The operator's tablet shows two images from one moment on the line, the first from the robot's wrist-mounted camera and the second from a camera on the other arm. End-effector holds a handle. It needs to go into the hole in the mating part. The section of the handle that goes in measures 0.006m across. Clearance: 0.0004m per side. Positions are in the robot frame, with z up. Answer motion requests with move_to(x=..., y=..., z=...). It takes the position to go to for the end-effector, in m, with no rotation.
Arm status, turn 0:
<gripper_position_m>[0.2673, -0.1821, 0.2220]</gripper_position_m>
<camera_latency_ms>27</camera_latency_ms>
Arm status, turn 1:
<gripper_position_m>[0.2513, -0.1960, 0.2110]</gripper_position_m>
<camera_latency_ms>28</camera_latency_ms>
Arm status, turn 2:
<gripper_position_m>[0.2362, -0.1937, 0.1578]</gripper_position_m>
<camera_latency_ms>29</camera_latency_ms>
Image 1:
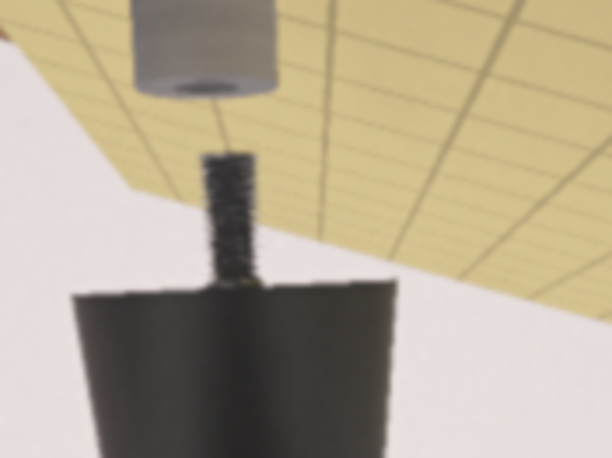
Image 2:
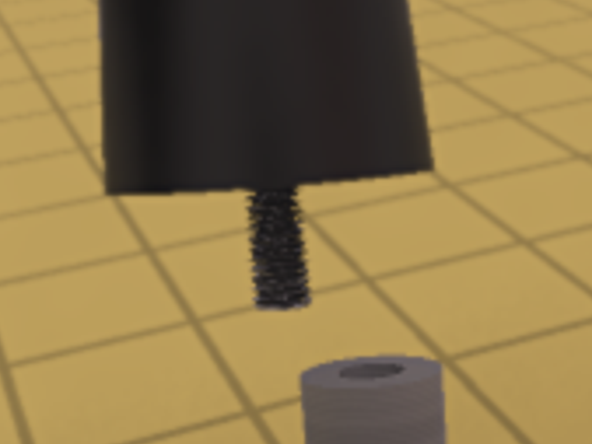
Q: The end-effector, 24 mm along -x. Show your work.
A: Now at [0.2362, -0.1937, 0.1578]
Move by [-0.0240, 0.0000, 0.0000]
x: 0.2362 - 0.0240 = 0.2122
y: -0.1937 + 0.0000 = -0.1937
z: 0.1578 + 0.0000 = 0.1578
Final answer: move_to(x=0.2122, y=-0.1937, z=0.1578)
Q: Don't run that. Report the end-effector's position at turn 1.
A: [0.2513, -0.1960, 0.2110]
